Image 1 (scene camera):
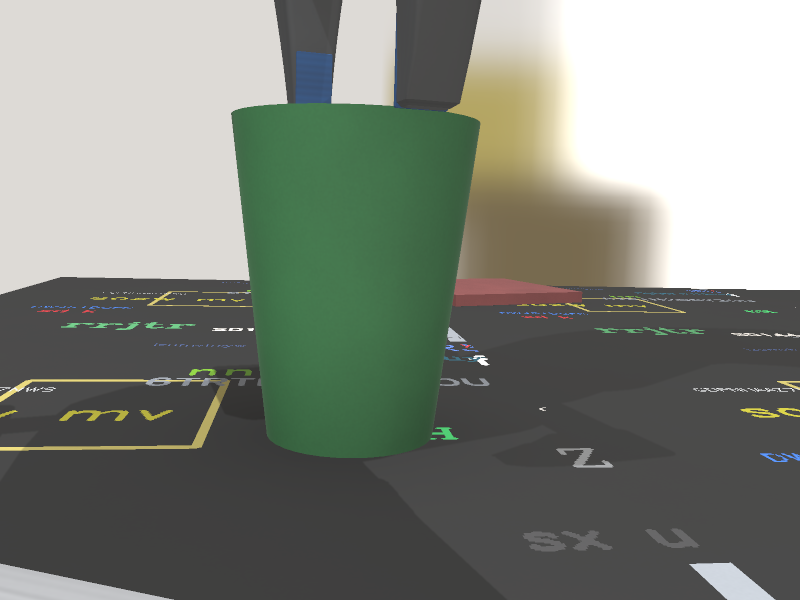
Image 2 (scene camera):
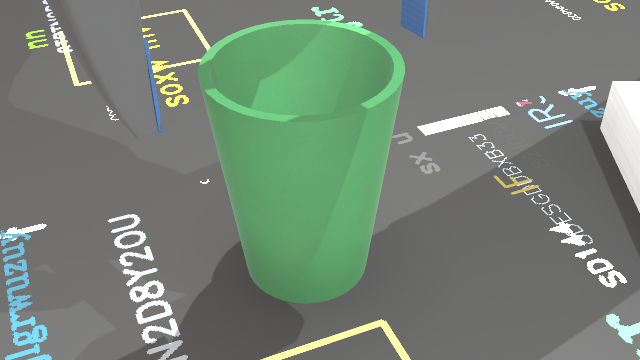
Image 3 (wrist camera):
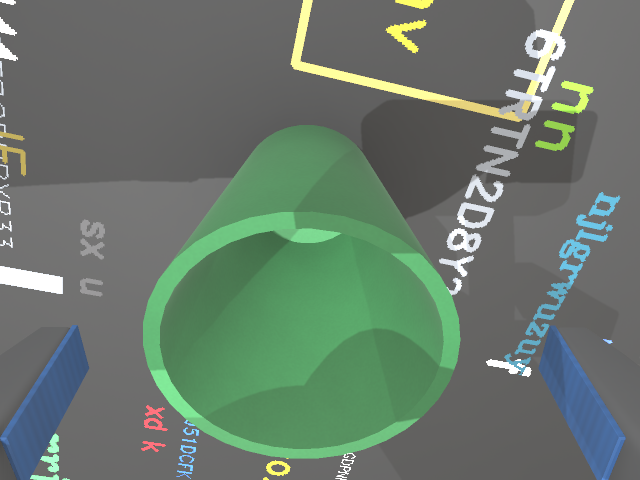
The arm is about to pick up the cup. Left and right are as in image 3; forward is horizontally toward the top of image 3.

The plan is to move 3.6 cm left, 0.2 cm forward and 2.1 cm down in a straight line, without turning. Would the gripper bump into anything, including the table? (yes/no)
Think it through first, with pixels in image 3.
Path of the gripper's tip: (314, 346) to (172, 286)
Height above the table: 8.5 cm to 6.4 cm
After 2.4 cm, a finger hits the cup at (457, 340).
Answer: yes
